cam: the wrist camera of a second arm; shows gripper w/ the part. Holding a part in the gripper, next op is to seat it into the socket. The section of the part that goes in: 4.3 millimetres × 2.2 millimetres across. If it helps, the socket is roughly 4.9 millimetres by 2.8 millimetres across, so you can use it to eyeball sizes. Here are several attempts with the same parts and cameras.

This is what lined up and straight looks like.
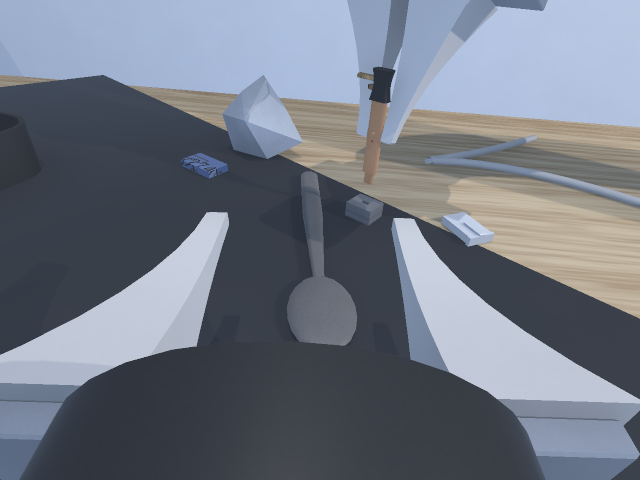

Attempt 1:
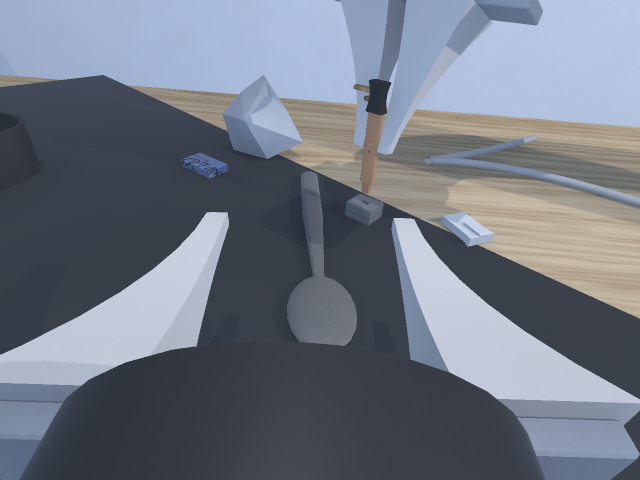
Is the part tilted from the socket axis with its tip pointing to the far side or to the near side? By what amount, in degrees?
0.6° to the far side

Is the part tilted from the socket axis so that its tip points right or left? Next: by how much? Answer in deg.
0.4° right
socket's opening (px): [365, 202]
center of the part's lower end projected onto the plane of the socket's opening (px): [363, 203]

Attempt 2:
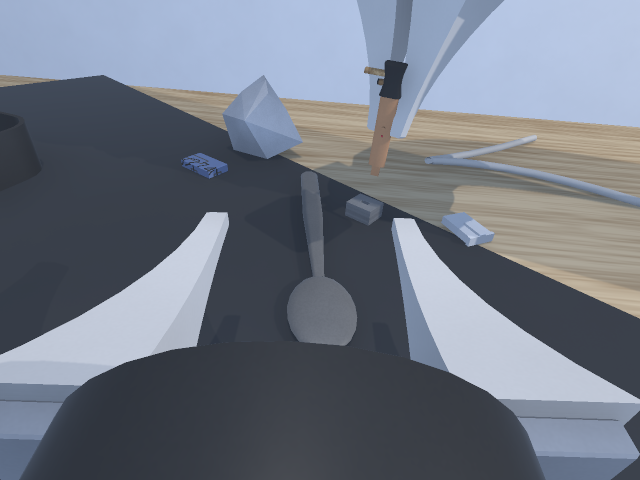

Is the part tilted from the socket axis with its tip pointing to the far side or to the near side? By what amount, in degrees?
9.2° to the far side

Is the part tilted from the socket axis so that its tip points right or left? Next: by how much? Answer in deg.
2.0° left
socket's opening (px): [365, 202]
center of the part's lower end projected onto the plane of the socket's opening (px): [370, 202]

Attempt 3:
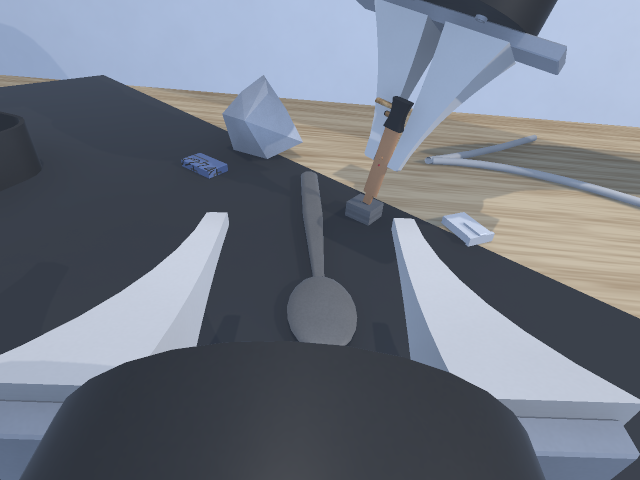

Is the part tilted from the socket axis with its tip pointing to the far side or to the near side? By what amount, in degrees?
0.1° to the far side

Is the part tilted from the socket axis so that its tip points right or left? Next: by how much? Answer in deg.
10.1° left
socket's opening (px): [365, 202]
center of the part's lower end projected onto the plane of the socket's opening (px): [366, 203]

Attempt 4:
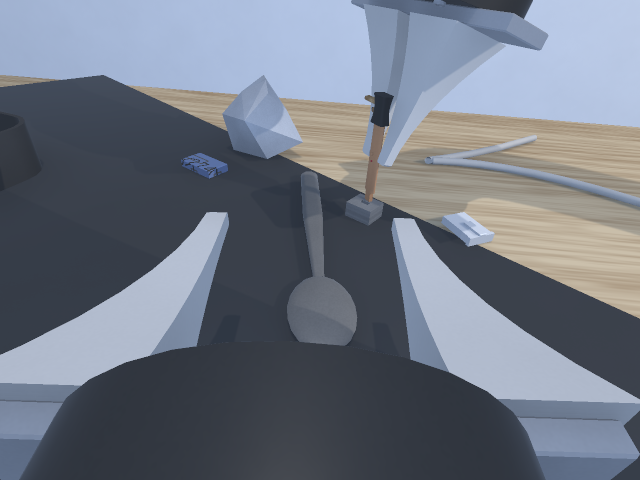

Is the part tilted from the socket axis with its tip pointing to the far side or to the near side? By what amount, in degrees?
0.0°

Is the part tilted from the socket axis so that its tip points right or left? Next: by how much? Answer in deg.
0.0°
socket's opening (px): [365, 202]
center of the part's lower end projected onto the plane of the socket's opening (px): [368, 200]

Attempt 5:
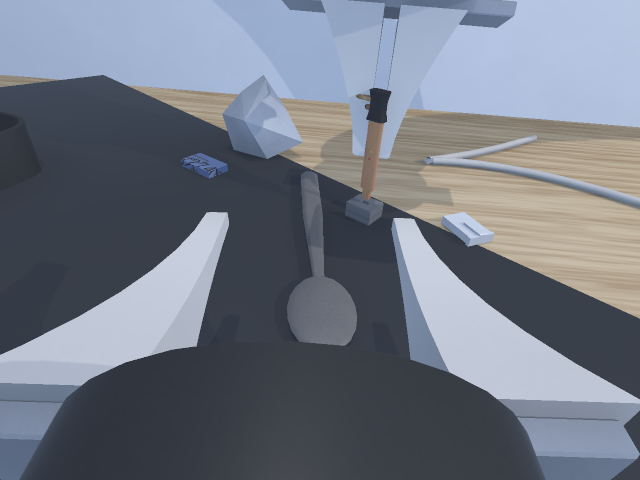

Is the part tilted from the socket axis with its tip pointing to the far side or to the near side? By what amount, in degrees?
0.1° to the near side

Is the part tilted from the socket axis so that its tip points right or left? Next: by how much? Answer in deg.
0.2° right
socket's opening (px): [365, 202]
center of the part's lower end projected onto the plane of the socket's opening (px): [365, 202]

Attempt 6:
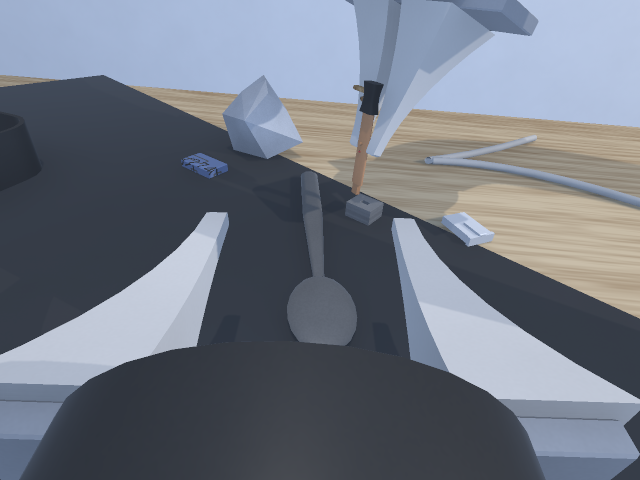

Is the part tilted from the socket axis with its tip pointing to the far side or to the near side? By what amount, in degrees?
3.9° to the near side

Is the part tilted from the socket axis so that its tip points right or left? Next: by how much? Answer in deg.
2.2° left
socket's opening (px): [365, 202]
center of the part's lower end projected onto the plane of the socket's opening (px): [354, 201]

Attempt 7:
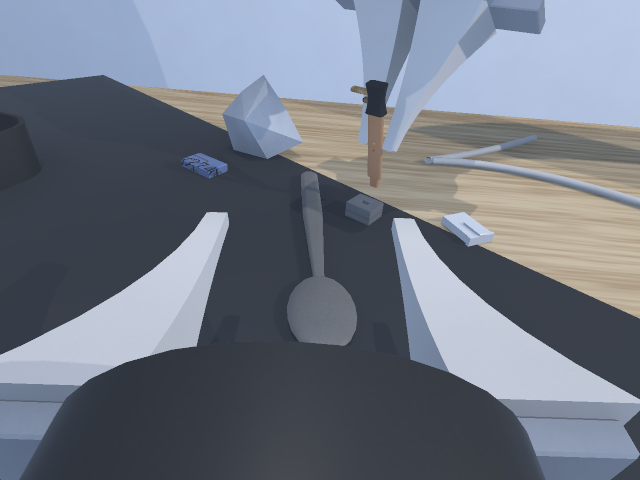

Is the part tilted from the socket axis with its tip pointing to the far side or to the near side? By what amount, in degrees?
11.4° to the far side

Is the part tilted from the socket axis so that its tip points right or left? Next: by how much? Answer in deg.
5.9° right
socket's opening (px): [365, 202]
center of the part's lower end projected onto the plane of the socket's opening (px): [372, 198]
